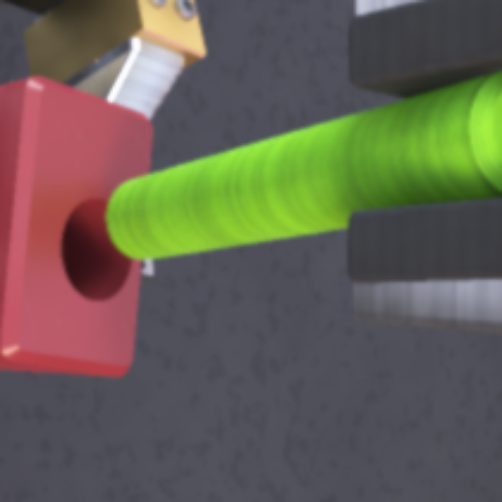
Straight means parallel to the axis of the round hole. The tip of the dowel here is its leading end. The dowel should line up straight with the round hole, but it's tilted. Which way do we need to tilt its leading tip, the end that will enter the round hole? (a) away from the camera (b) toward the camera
b
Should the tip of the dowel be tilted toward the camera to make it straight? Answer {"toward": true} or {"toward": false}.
{"toward": true}
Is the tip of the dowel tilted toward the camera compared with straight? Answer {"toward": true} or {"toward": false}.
{"toward": false}
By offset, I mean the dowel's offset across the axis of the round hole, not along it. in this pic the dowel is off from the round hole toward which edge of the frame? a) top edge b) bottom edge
a
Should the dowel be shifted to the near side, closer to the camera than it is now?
Yes
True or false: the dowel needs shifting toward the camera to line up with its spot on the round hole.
True
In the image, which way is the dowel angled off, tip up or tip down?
Tip down
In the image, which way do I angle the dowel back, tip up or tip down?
Tip up
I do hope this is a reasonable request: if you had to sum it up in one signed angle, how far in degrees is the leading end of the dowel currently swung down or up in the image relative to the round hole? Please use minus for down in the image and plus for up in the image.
-4°
